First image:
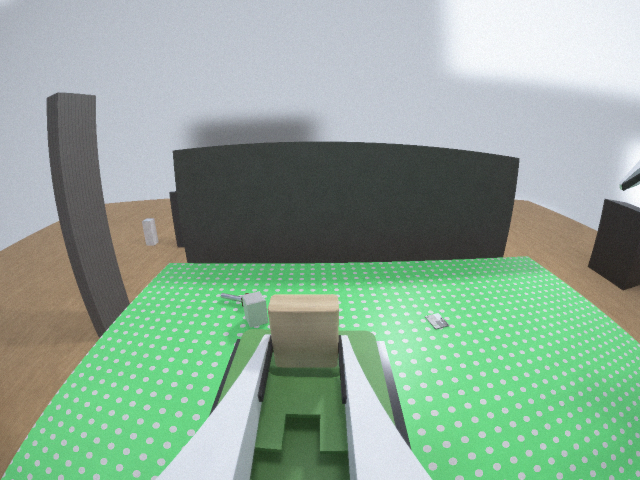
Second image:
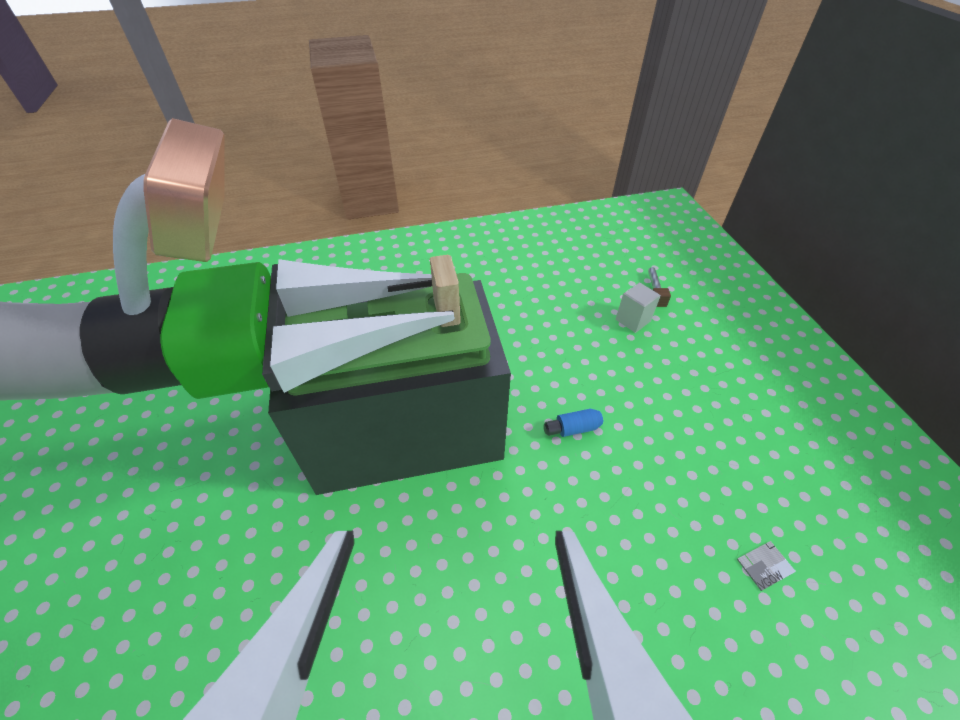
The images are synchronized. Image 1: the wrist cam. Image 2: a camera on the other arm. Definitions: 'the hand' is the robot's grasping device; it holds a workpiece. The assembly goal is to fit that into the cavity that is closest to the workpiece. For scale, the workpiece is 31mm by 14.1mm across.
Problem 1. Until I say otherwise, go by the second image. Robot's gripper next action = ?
It's lined up and straight, so slide it straight in.
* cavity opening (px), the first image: (306, 359)
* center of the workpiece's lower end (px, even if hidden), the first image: (306, 358)
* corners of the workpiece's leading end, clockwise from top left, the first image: (278, 349), (335, 349), (336, 367), (275, 367)
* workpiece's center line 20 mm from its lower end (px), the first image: (305, 328)
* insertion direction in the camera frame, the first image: [0.00, 0.94, 0.35]
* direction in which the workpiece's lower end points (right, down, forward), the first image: [0.01, 0.93, 0.36]
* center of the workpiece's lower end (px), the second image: (446, 310)
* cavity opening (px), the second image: (446, 311)
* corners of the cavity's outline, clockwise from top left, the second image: (426, 294), (456, 290), (466, 328), (434, 333)
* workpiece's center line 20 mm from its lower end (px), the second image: (445, 288)
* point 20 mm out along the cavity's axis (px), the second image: (444, 288)
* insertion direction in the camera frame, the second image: [0.00, 0.65, 0.76]
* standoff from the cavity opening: 0 mm
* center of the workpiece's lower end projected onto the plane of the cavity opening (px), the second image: (446, 311)
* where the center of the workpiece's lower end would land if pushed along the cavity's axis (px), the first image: (306, 358)
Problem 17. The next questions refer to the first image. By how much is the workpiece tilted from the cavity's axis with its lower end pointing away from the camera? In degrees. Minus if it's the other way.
0
